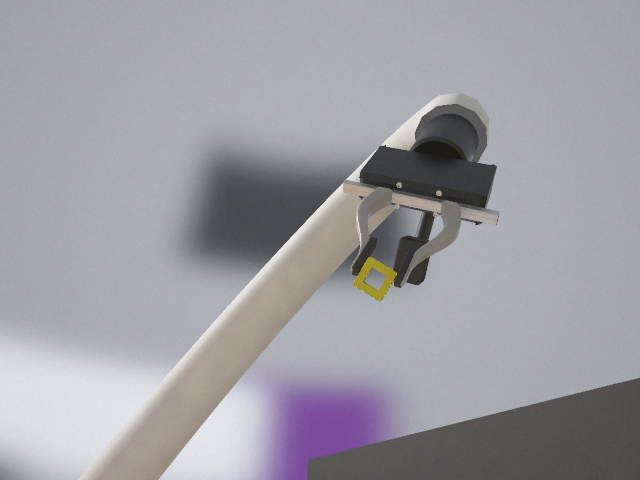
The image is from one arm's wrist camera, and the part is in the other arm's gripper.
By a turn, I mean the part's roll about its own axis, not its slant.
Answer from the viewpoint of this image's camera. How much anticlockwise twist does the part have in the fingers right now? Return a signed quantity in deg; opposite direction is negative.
-17
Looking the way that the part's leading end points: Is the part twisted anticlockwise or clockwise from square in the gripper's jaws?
Anticlockwise
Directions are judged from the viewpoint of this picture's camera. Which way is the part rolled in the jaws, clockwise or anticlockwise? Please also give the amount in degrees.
17 degrees clockwise
